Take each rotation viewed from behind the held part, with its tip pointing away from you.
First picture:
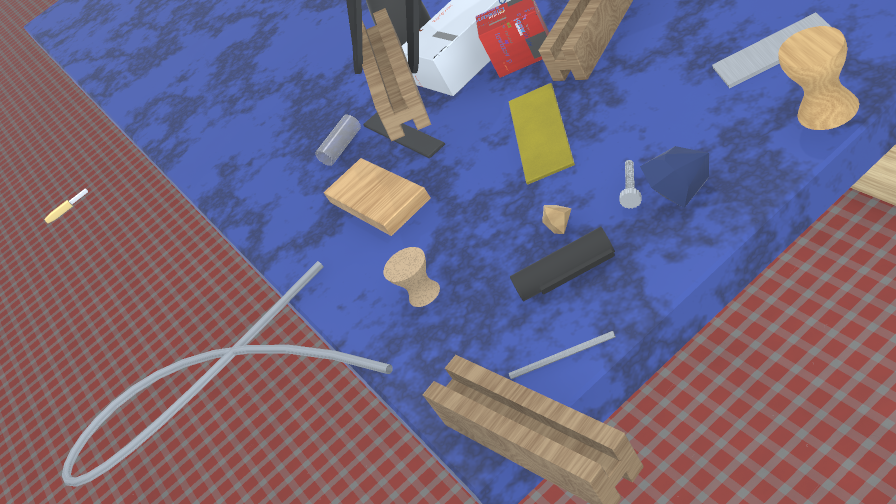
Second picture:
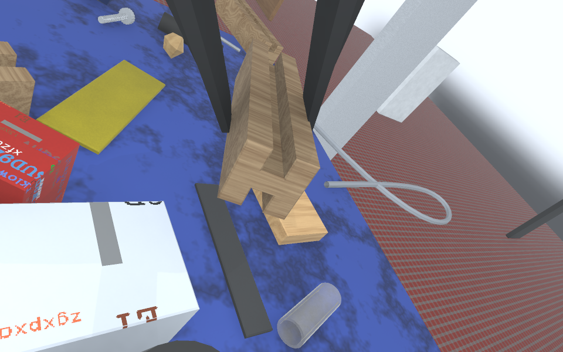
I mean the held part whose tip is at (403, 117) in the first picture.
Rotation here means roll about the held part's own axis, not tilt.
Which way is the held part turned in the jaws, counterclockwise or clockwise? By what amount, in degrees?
clockwise, 26°
